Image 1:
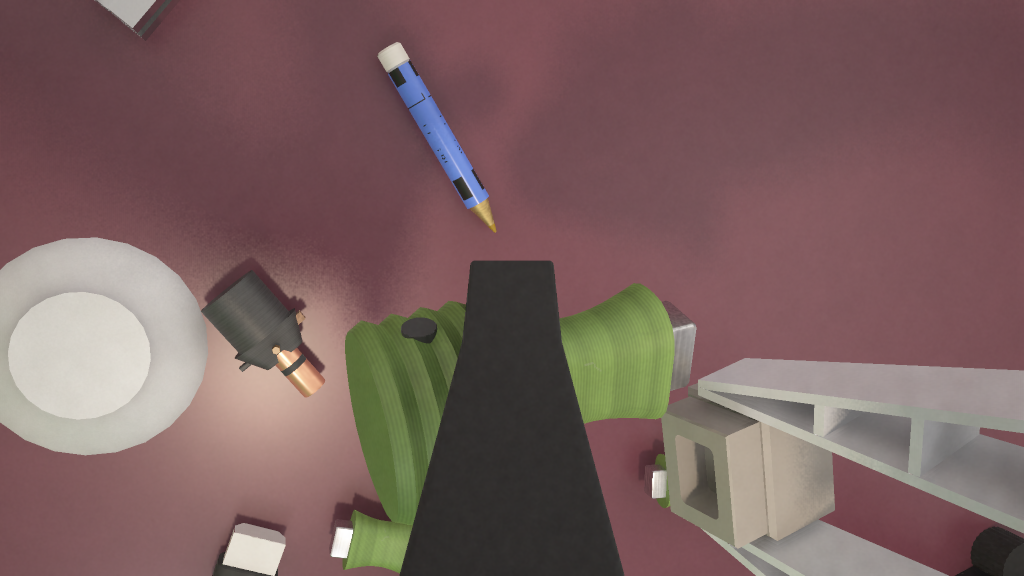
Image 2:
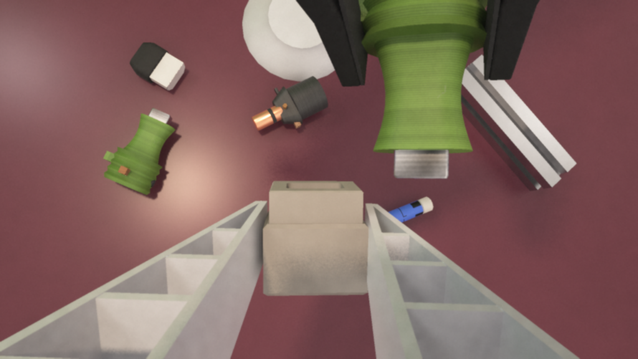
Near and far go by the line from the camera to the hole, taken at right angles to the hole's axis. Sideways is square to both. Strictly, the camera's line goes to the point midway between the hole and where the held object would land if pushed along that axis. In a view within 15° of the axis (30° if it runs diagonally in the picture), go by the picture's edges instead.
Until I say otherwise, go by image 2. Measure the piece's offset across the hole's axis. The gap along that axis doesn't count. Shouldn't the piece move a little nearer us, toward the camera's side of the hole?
Yes
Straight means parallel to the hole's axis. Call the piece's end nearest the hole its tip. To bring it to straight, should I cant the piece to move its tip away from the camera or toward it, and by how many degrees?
Tip away from the camera, 8°
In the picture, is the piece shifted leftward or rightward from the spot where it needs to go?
It's shifted rightward.
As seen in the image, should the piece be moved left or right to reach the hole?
Left
